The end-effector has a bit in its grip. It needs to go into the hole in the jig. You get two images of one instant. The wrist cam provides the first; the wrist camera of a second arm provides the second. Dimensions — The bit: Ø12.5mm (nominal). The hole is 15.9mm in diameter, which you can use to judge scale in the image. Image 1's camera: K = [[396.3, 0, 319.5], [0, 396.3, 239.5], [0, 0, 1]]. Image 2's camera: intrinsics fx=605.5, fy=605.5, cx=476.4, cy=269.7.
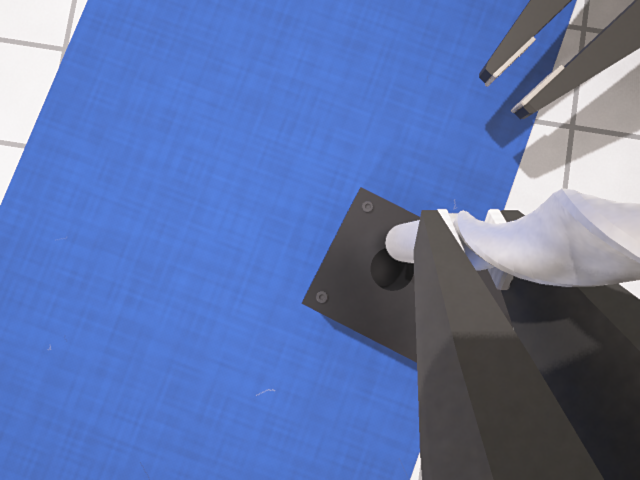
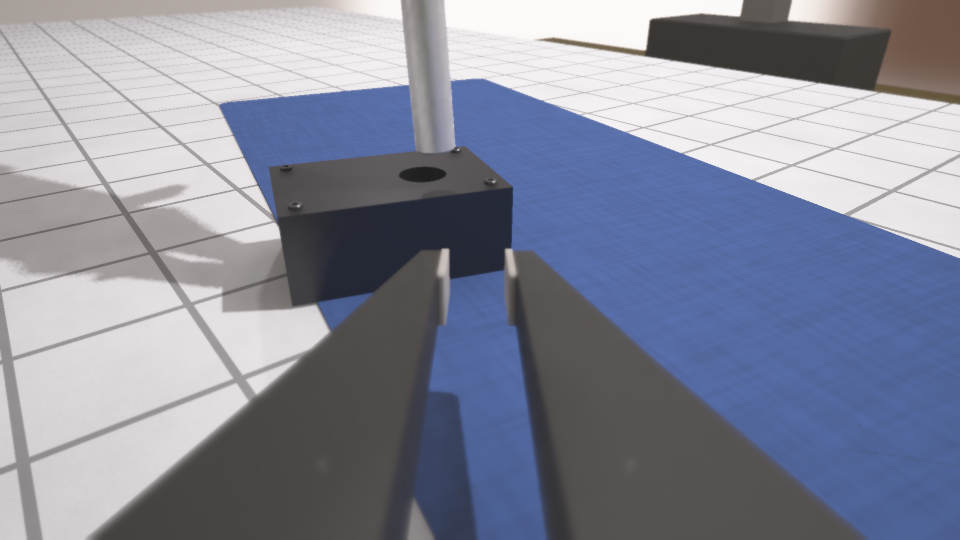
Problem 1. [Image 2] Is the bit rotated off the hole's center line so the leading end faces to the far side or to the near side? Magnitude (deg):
near side, 1°

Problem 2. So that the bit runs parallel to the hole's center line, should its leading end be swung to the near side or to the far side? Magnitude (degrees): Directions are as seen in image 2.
far side, 1°

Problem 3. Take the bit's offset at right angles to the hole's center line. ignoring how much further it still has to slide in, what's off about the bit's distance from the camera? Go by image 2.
it's too close

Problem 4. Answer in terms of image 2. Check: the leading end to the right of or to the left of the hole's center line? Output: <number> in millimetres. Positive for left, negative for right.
-4.5

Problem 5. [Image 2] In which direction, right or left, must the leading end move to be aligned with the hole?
left

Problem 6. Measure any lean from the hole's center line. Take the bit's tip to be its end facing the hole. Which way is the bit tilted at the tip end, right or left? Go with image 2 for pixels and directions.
Right

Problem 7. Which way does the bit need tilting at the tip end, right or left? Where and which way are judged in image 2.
Left
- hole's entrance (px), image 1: (392, 268)
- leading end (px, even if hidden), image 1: (403, 242)
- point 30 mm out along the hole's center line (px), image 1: (412, 270)
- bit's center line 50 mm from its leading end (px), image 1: (461, 240)
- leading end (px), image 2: (435, 151)
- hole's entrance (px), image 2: (422, 174)
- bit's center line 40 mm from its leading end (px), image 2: (423, 13)
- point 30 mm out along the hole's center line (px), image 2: (418, 81)
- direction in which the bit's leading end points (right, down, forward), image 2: [0.05, 0.89, 0.46]
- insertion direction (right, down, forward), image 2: [0.00, 0.88, 0.47]
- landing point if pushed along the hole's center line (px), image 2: (436, 181)
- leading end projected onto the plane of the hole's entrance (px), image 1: (397, 244)

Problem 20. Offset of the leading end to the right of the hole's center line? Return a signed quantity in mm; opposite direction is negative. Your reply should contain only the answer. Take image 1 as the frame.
+1.9

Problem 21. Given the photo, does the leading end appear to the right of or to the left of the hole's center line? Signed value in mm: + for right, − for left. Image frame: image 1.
+1.9
